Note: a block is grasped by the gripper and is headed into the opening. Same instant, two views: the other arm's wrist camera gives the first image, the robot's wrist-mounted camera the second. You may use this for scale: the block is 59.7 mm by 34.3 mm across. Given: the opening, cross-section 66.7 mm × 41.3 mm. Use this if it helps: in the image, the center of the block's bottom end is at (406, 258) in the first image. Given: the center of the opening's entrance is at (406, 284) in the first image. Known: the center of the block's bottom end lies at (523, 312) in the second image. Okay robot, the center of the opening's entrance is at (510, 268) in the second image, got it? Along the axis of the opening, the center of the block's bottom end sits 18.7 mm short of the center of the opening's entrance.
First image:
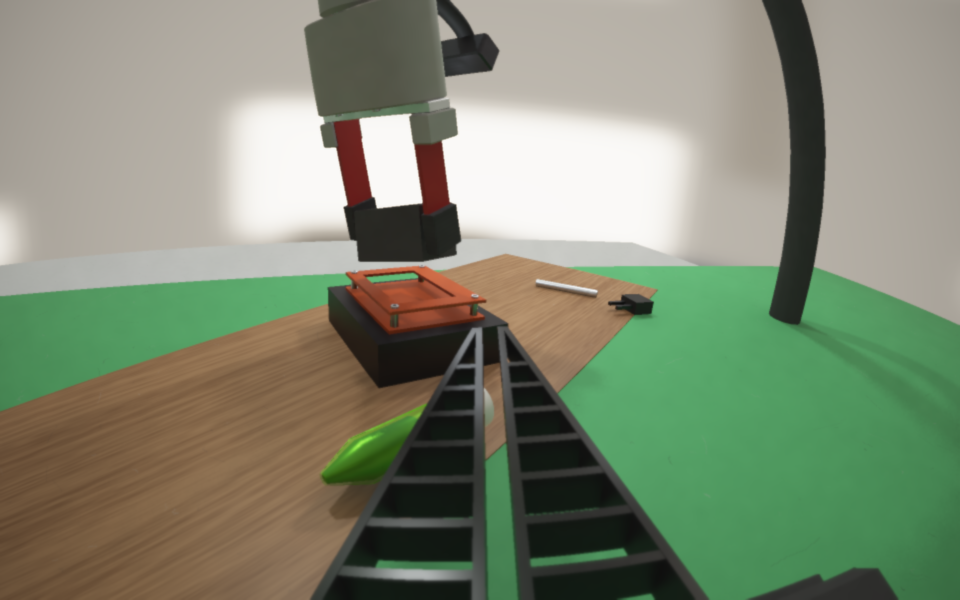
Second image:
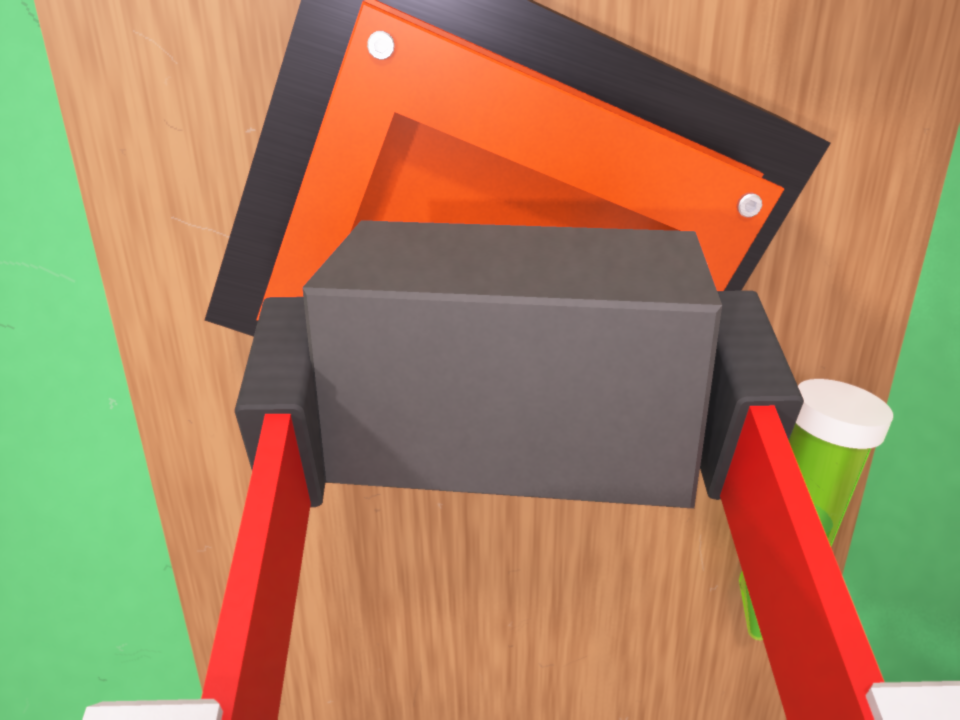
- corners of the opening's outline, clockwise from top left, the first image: (362, 274), (413, 270), (456, 296), (397, 303)
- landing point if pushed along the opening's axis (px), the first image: (405, 285)
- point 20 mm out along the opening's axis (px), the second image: (521, 308)
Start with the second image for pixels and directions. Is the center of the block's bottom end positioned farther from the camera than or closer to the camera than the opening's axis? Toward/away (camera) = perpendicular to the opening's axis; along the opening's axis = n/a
farther
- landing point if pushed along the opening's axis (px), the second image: (512, 275)
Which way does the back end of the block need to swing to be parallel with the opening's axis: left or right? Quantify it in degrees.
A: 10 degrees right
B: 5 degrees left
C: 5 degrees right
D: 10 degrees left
A
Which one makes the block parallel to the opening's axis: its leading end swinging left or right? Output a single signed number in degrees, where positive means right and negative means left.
-10
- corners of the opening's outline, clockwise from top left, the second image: (394, 111), (697, 237), (606, 398), (325, 299)
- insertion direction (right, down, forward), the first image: [-0.08, 0.94, 0.32]
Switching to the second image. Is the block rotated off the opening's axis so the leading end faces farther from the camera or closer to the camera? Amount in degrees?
farther, 4 degrees
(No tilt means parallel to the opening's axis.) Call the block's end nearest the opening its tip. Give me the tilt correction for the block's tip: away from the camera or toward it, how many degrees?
Toward the camera, 4°
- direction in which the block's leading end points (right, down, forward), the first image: [0.06, 0.98, 0.20]
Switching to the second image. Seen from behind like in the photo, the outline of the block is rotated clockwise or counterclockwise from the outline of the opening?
counterclockwise
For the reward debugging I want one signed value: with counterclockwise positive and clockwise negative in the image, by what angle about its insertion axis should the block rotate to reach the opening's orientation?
-23°
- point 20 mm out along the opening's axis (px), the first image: (407, 256)
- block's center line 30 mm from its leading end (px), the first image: (402, 214)
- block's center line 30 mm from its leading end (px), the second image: (507, 387)
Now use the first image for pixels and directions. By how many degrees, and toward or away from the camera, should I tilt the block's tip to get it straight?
9 degrees, away from the camera.
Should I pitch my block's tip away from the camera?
Yes.
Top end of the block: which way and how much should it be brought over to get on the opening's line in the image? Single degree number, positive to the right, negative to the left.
7°
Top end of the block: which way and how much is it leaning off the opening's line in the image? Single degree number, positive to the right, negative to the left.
-7°
